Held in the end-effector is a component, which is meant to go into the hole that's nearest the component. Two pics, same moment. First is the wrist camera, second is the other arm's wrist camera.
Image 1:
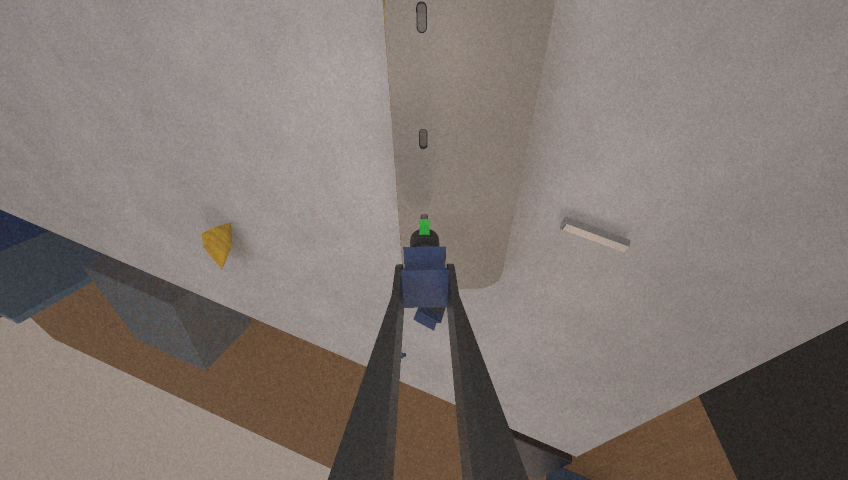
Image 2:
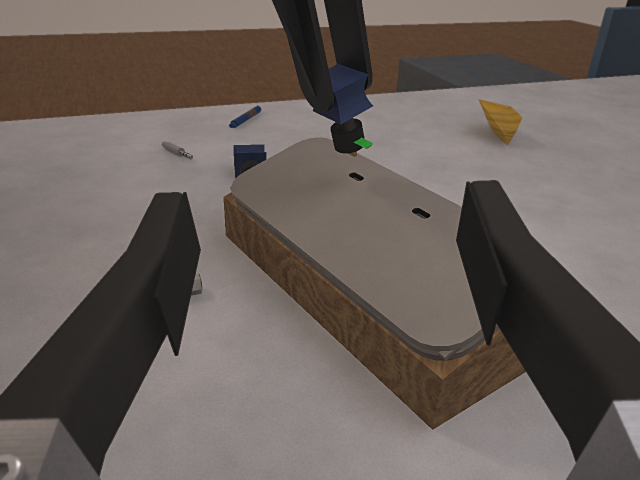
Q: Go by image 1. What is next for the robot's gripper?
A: It's lined up and straight, so guide it straight in.
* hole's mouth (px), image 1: (424, 221)
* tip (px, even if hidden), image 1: (424, 234)
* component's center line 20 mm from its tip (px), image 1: (424, 258)
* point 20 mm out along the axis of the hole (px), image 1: (424, 241)
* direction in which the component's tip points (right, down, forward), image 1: [-0.01, -0.58, 0.82]
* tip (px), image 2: (351, 153)
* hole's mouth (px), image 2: (356, 176)
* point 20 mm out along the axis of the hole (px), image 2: (349, 143)
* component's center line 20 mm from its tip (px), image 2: (344, 118)
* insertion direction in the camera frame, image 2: [0.21, 0.75, 0.63]
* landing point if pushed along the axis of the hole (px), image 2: (356, 176)
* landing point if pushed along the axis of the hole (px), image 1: (424, 221)
